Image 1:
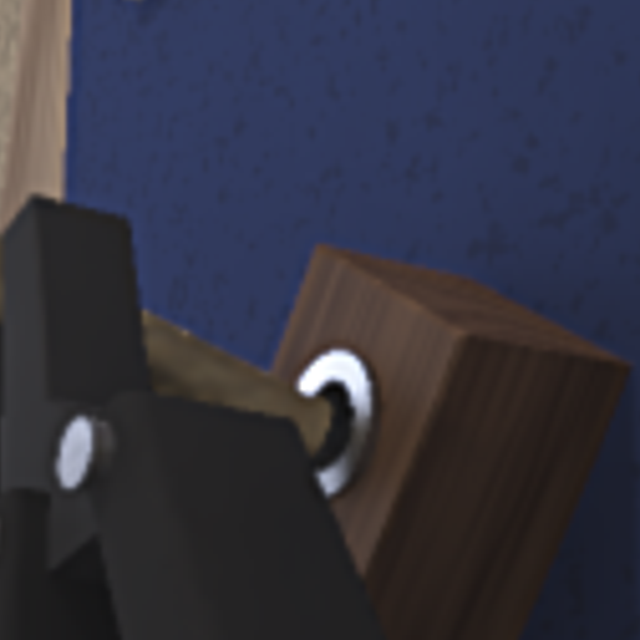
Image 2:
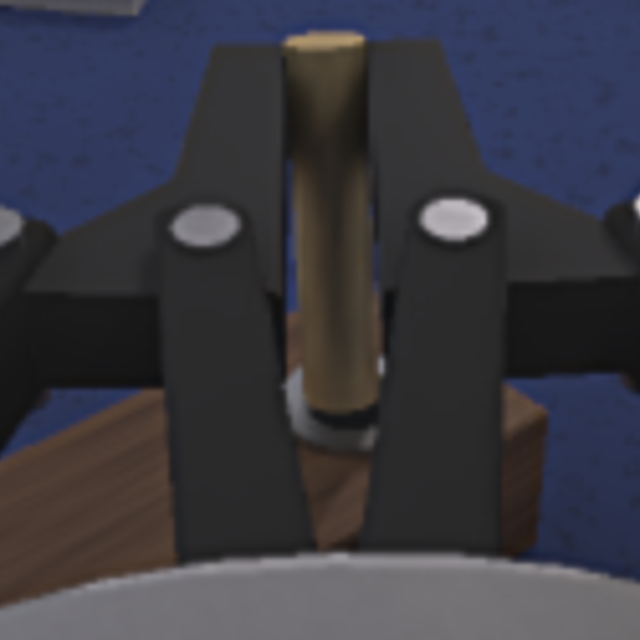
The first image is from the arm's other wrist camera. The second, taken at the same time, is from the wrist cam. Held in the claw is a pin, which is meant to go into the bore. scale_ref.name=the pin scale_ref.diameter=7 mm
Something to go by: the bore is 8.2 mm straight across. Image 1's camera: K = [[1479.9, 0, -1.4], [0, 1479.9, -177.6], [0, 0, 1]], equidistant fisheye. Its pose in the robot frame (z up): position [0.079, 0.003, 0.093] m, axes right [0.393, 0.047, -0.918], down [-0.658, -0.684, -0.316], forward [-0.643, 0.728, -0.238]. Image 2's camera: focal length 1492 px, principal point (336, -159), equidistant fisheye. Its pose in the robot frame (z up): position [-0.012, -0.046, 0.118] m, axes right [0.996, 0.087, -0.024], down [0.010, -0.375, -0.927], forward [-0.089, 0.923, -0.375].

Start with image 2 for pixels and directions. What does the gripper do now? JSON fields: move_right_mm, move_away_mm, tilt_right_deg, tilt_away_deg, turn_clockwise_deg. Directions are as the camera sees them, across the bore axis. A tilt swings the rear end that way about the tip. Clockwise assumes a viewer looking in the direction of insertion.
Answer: {"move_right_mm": 0.9, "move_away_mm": 0.9, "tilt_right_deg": 1, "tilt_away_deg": -19, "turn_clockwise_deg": 0}
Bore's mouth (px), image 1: (326, 424)
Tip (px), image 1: (309, 436)
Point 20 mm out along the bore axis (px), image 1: (125, 387)
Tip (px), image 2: (341, 396)
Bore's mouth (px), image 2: (351, 398)
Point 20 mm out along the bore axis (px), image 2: (347, 229)
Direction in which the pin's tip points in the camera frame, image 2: [0.04, 1.00, 0.05]
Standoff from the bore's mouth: 1.3 mm
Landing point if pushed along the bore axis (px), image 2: (341, 405)
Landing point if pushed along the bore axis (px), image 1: (321, 438)
